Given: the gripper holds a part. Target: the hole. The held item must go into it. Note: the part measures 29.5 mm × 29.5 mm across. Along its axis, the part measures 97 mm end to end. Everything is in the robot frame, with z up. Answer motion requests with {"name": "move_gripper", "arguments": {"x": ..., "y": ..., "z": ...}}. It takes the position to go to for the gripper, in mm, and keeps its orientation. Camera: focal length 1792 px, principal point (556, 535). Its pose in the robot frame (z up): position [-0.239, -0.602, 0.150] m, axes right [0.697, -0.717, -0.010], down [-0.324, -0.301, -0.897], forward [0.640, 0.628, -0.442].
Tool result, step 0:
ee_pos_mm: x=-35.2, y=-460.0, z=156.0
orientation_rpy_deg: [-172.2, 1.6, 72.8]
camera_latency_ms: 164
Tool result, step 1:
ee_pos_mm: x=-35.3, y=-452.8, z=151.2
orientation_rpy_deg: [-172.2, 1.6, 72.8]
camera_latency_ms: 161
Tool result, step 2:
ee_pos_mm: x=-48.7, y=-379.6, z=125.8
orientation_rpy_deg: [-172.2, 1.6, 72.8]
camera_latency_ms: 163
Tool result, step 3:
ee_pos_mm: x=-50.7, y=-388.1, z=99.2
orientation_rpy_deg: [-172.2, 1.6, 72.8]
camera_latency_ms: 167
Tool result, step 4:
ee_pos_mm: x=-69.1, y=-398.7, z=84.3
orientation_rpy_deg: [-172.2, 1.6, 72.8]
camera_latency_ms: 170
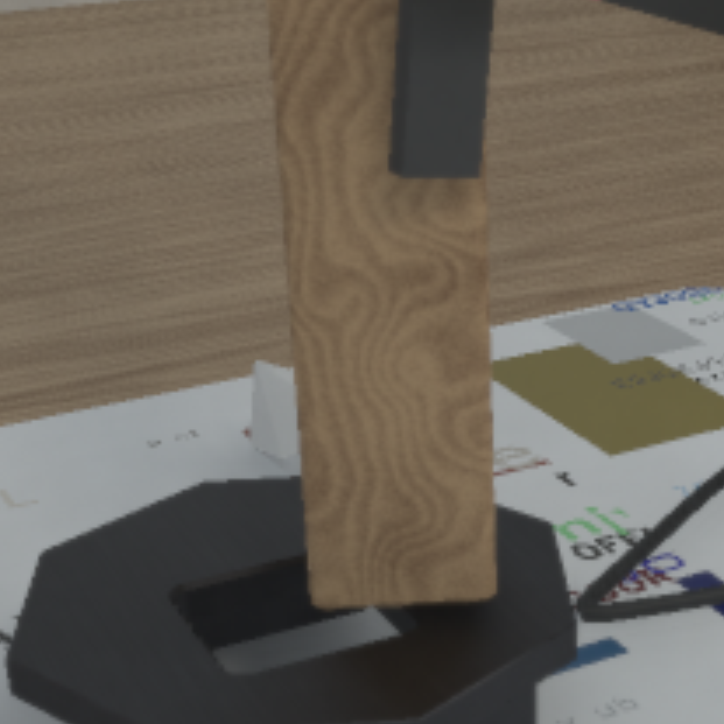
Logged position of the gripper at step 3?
x=-50.7, y=-388.1, z=99.2

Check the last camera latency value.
170 ms

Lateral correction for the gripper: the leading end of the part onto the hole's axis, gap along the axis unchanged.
{"name": "move_gripper", "arguments": {"x": -87.8, "y": -393.1, "z": 84.3}}
